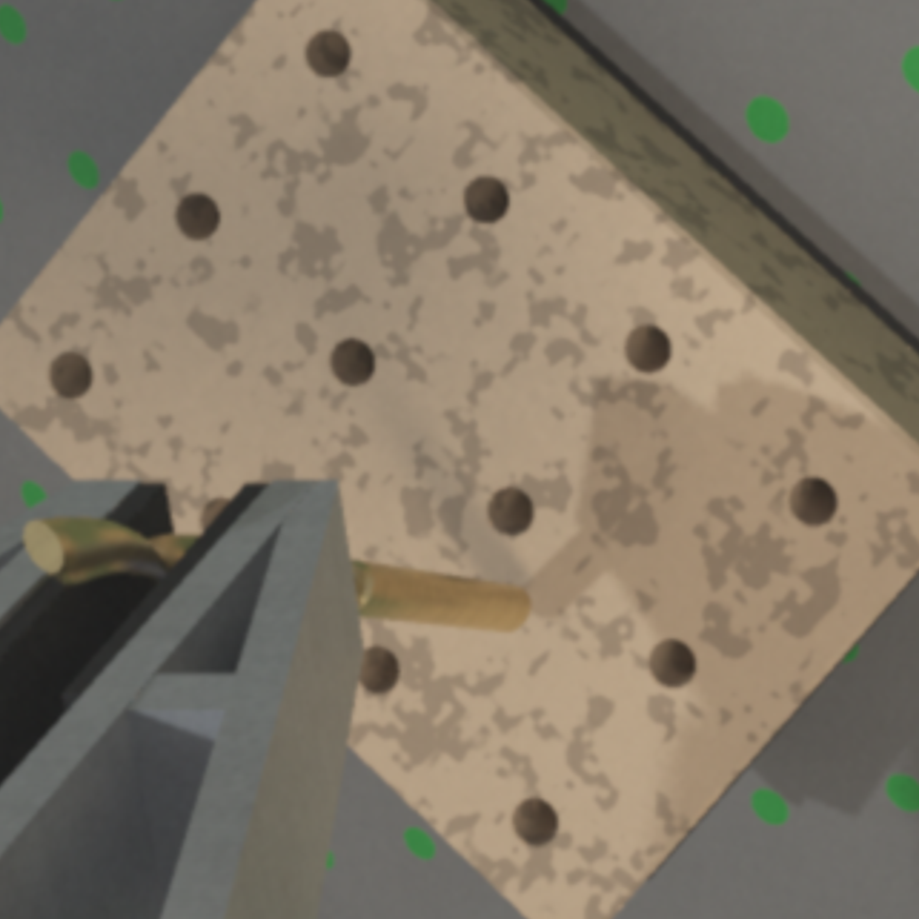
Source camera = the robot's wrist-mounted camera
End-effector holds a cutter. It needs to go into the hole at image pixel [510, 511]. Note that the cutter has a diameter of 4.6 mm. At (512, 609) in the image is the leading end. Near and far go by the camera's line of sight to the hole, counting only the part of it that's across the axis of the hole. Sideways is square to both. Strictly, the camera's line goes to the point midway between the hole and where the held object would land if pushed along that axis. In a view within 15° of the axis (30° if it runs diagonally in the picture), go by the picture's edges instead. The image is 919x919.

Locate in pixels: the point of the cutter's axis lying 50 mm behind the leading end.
(182, 564)

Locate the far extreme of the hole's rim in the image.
(492, 525)

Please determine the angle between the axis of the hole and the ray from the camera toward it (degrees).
32°

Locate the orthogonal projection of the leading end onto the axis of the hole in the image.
(494, 522)

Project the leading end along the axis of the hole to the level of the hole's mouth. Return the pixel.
(527, 596)

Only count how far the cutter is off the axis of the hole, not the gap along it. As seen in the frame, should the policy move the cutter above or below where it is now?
Above
